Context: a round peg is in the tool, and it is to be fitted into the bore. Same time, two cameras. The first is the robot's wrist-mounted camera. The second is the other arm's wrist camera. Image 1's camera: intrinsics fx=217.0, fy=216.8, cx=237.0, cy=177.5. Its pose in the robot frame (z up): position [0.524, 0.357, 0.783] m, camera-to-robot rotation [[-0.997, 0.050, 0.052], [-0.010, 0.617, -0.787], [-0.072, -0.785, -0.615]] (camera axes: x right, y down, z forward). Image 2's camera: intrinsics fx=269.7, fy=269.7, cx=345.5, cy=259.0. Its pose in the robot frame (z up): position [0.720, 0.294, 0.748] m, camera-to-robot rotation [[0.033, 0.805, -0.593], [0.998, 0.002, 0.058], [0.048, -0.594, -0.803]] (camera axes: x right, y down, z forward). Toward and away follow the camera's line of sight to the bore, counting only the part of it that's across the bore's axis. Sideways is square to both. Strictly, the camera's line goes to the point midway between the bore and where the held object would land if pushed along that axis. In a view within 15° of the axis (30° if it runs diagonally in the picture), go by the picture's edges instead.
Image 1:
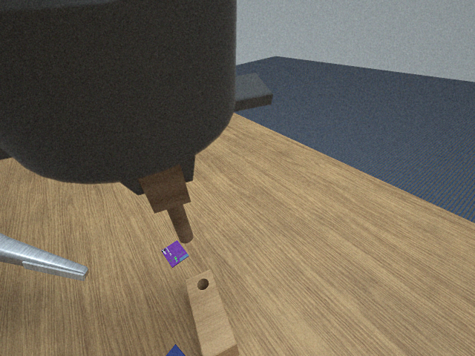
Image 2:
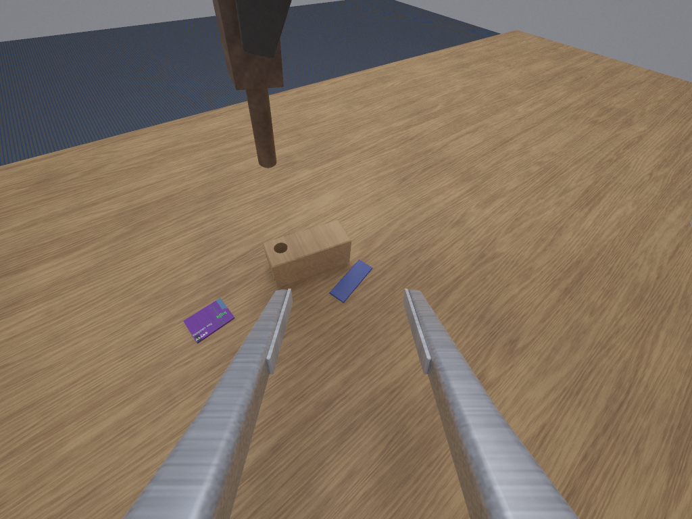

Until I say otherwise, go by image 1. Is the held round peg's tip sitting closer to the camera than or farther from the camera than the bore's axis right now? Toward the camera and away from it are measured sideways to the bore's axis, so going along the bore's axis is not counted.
Closer

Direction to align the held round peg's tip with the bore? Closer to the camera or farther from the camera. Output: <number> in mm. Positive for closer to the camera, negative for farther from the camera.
-4.0

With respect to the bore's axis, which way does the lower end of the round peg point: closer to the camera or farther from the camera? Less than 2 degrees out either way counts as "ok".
Farther

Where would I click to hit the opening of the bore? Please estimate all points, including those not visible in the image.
(203, 284)

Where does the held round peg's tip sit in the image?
(186, 238)

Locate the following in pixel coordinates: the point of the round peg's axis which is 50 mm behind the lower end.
(169, 191)

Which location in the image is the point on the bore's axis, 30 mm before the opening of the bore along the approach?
(197, 268)

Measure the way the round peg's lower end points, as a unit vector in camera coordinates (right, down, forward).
[0.06, 0.75, 0.66]

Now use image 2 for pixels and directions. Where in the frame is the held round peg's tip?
(268, 164)

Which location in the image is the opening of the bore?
(280, 247)

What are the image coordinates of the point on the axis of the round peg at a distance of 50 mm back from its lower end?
(253, 70)

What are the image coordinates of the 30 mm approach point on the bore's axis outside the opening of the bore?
(274, 222)

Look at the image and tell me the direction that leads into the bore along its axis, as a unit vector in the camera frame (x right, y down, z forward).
[-0.05, 0.59, 0.80]

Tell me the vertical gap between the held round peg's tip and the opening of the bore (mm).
79.5 mm

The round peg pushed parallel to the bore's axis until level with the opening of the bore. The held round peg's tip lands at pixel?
(285, 246)

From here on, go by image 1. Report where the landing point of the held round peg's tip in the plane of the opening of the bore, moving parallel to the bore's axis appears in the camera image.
(204, 287)
